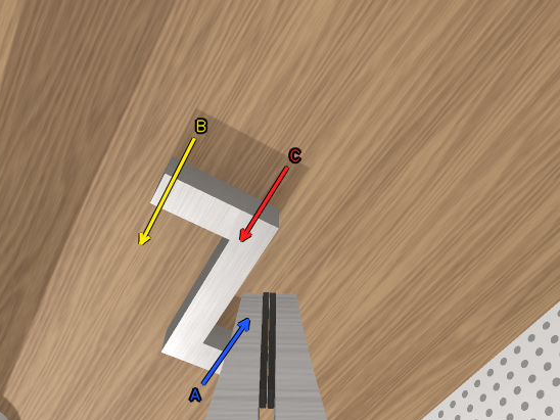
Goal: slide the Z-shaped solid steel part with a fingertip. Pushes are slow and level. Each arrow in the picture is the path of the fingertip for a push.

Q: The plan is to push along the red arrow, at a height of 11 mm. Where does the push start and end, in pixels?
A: From (286, 168) to (241, 239)

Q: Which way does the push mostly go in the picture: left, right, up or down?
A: down

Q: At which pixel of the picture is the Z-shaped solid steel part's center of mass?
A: (217, 283)

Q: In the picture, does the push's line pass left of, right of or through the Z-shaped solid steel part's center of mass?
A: Through it

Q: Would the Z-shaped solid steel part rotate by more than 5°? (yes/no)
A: no
